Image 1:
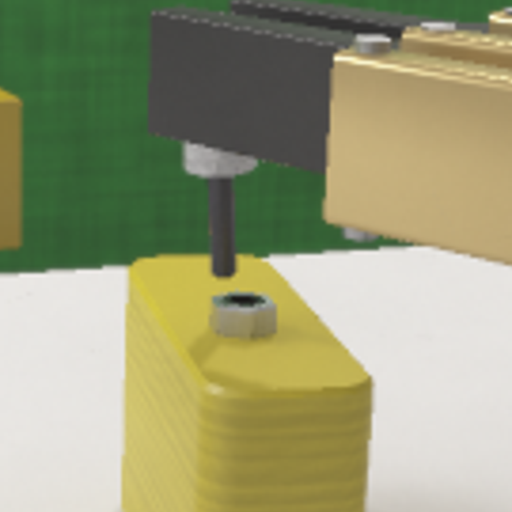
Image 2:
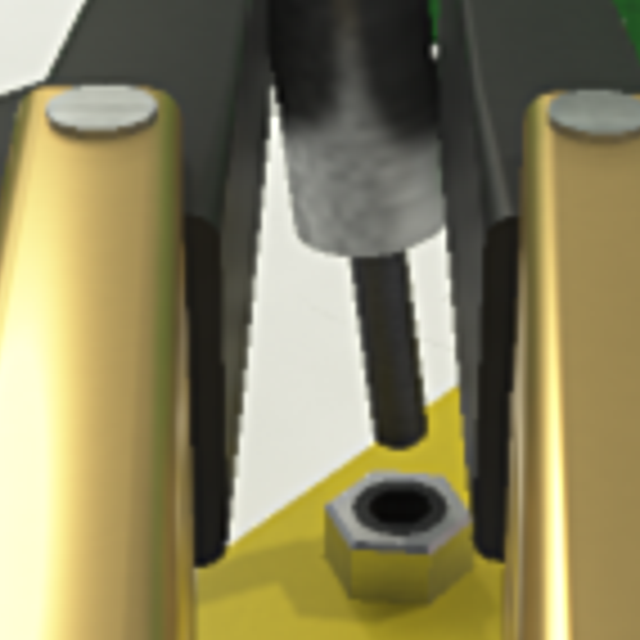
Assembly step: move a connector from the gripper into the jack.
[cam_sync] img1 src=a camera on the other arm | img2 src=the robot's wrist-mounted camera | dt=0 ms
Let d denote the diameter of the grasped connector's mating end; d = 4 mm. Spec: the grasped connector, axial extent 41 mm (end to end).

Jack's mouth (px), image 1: (243, 300)
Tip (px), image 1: (224, 276)
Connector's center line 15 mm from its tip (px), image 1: (220, 184)
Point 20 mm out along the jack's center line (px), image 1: (249, 172)
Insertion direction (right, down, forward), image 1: [-0.03, 0.95, 0.31]
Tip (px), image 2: (401, 439)
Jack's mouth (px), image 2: (400, 507)
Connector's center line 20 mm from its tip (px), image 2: (370, 192)
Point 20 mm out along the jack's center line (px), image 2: (405, 257)
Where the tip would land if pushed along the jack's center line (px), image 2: (401, 473)
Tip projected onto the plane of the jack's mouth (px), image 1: (223, 294)
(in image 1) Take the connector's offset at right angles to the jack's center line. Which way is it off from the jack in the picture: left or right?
Left
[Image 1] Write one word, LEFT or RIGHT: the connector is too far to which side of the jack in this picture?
LEFT
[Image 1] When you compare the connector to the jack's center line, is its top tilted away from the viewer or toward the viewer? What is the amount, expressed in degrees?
6 degrees toward
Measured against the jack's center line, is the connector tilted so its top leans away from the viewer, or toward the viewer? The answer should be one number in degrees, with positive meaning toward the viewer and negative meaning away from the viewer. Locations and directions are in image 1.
+6
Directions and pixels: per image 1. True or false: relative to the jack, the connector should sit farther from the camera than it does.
False
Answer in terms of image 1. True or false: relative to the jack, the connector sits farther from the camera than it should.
True
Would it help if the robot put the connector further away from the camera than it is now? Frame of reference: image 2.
No
